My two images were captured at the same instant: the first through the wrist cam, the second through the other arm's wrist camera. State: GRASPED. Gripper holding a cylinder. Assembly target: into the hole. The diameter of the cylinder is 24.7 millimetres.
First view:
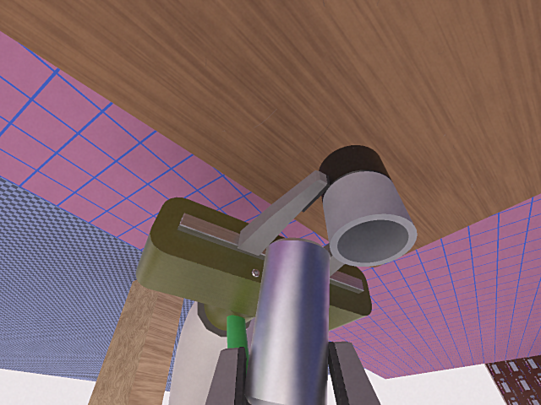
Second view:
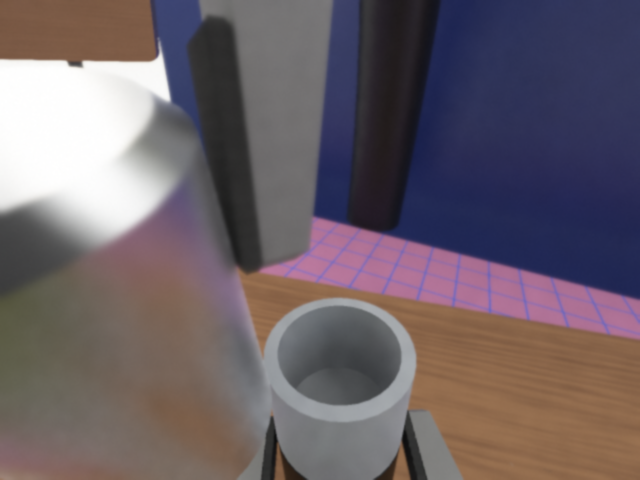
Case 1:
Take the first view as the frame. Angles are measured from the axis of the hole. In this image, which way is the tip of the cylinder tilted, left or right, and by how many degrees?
Right, 10 degrees

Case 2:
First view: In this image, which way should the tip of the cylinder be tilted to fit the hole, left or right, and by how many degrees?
Left, 10 degrees

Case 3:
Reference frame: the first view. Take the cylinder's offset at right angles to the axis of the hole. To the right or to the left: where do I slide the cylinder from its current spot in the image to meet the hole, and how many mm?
To the right, 28.7 mm

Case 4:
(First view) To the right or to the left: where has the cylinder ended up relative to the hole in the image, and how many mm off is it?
To the left, 28.7 mm

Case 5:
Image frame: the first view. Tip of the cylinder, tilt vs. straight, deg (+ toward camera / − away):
12°

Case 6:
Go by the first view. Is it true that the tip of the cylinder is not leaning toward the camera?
No
